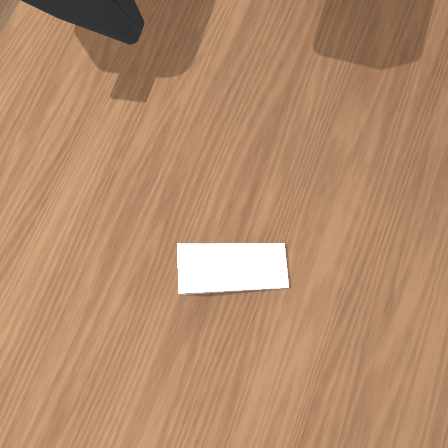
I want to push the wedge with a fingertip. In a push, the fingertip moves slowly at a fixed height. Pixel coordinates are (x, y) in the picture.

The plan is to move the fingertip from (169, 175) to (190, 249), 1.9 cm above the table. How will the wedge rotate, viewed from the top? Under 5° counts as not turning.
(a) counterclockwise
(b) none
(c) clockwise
a
